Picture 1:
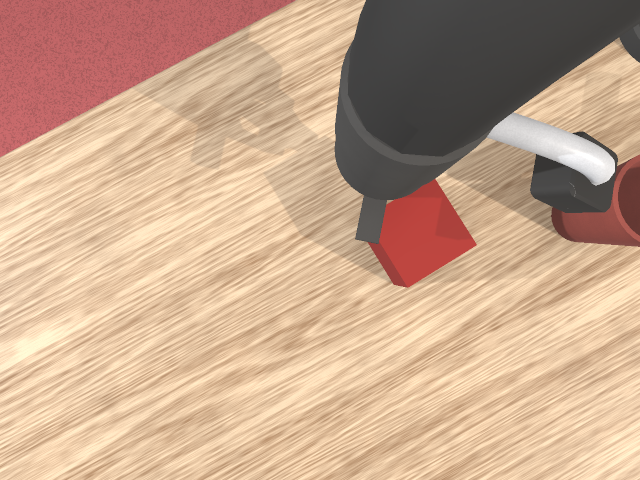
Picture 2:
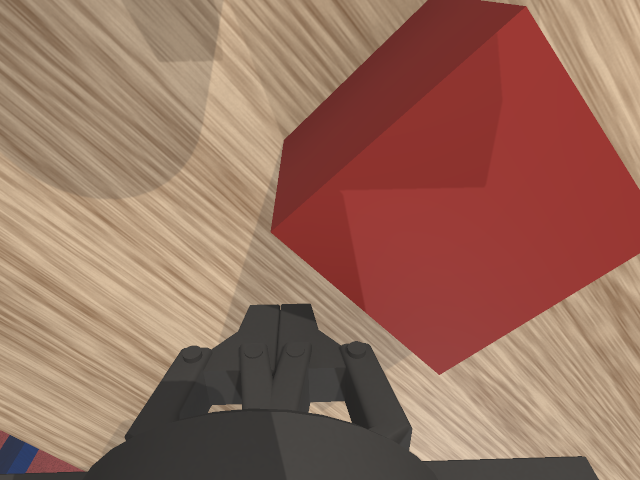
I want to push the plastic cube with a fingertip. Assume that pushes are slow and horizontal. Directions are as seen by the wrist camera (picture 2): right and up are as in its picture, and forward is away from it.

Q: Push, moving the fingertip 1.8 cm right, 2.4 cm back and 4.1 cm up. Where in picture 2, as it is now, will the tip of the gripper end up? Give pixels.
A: (345, 171)

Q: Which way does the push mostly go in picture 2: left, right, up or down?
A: up

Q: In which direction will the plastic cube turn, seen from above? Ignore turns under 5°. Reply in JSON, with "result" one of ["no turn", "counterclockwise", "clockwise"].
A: {"result": "clockwise"}
